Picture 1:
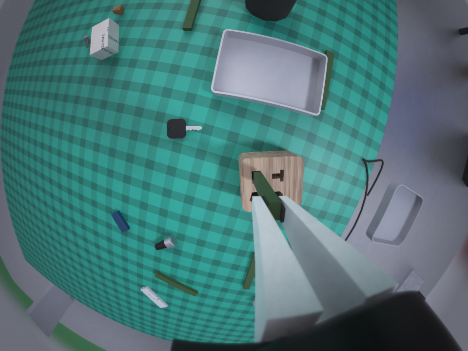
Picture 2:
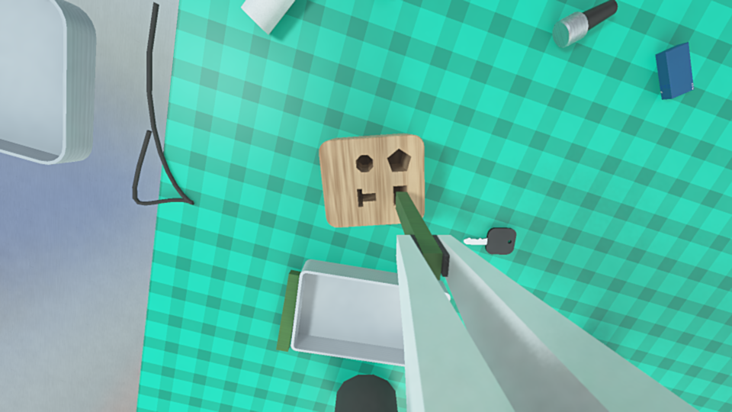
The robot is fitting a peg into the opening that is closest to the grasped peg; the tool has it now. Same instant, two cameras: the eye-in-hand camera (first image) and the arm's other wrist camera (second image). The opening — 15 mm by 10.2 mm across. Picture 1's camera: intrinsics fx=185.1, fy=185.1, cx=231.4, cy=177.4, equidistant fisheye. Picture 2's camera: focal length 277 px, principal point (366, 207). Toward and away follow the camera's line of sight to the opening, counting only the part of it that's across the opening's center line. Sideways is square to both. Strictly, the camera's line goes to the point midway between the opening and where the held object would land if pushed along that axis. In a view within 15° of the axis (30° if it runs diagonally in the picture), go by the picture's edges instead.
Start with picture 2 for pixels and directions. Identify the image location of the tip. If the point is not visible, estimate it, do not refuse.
(401, 200)

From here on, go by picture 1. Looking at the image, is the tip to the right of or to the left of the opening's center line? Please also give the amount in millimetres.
1.0 mm right

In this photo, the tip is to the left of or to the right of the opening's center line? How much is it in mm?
1.0 mm right

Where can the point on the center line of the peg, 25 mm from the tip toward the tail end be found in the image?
(260, 183)

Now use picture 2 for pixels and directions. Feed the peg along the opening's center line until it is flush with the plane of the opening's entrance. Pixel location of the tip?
(400, 198)

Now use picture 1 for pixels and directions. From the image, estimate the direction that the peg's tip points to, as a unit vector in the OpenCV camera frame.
[0.02, -0.24, 0.97]

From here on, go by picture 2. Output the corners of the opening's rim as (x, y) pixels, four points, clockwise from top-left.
(393, 186), (406, 185), (407, 204), (394, 205)

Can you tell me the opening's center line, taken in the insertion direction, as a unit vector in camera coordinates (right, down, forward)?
[0.00, -0.28, 0.96]

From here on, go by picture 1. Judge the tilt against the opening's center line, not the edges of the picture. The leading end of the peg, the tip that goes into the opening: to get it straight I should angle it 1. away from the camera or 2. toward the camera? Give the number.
2

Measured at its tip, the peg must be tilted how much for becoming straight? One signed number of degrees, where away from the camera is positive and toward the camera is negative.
-3°

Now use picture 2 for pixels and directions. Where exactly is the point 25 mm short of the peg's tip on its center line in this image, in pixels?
(406, 211)

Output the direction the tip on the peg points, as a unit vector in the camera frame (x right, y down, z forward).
[-0.02, -0.32, 0.95]

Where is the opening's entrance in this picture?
(400, 195)

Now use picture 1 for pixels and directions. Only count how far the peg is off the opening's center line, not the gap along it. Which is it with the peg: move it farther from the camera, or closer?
Move it farther from the camera, 1.9 mm.

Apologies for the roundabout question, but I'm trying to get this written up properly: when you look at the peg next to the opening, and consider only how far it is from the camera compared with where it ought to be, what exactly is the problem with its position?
It's too close to the camera

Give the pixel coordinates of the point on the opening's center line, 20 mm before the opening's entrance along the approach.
(258, 182)

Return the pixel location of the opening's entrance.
(256, 177)

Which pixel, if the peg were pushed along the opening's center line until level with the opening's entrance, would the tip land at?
(256, 175)

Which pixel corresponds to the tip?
(257, 177)
